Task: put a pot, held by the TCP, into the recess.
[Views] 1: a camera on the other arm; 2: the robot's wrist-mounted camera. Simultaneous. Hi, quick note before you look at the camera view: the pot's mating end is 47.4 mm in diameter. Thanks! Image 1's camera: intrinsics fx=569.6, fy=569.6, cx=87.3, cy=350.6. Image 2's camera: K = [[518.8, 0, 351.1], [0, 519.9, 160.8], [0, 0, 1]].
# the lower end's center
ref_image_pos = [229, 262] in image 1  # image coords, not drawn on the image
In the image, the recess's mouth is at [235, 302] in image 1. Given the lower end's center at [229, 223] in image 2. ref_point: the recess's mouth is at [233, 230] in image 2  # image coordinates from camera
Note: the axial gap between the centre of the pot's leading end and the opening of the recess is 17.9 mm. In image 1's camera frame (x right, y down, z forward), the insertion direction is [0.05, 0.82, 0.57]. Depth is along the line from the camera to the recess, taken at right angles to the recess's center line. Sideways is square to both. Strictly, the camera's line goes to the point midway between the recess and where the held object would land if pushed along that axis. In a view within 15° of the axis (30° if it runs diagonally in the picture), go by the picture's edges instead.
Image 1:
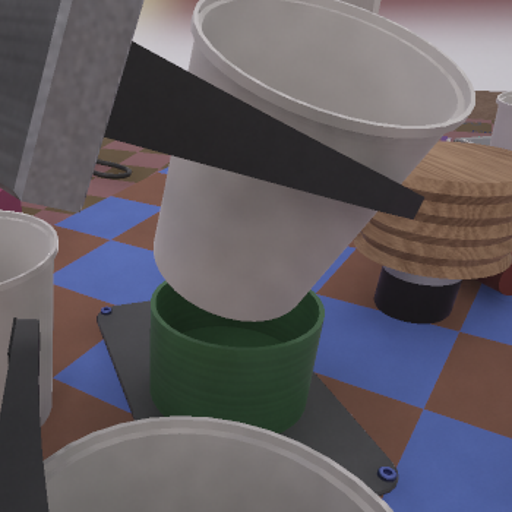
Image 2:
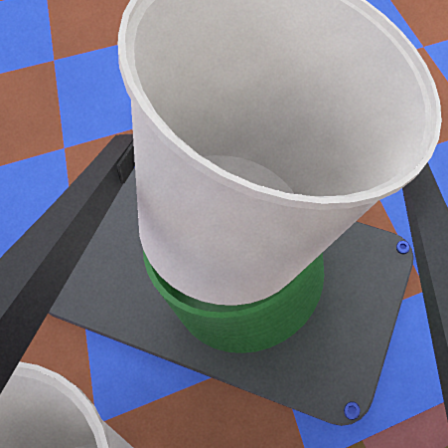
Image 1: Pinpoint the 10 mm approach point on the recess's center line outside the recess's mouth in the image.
[238, 275]
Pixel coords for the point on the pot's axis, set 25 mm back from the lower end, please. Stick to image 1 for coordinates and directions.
[261, 194]
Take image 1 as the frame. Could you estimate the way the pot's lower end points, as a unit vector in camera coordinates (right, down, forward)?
[-0.16, 0.61, 0.78]
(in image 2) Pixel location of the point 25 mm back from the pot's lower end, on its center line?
[250, 174]
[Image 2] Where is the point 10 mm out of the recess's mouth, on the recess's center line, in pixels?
[227, 215]
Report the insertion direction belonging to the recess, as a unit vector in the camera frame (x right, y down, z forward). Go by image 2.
[-0.02, 0.58, 0.81]
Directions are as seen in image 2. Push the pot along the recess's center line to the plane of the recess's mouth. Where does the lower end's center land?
[239, 251]
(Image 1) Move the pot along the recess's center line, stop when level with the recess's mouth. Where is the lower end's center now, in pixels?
[224, 312]
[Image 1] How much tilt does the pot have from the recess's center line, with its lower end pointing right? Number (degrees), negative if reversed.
-16
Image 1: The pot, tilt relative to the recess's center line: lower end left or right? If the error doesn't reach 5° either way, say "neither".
Left
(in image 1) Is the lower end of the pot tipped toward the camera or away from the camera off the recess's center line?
Away
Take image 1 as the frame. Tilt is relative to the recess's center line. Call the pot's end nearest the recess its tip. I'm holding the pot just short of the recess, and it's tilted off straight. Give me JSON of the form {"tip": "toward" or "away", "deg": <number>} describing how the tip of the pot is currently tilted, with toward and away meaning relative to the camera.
{"tip": "away", "deg": 14}
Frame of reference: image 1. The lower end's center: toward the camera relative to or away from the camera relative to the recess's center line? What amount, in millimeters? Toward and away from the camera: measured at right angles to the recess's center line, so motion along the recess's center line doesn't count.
7 mm toward
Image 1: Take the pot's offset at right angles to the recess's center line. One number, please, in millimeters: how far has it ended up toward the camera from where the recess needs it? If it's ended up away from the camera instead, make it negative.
+7 mm
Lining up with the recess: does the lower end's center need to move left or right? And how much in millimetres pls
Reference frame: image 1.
3 mm right
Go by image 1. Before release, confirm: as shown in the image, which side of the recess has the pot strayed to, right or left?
Left
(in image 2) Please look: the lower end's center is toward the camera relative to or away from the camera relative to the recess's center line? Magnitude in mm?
8 mm toward
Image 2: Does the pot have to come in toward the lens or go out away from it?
out
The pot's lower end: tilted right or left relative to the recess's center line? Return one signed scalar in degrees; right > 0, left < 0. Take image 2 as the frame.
-20
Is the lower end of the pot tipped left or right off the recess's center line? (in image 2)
Left
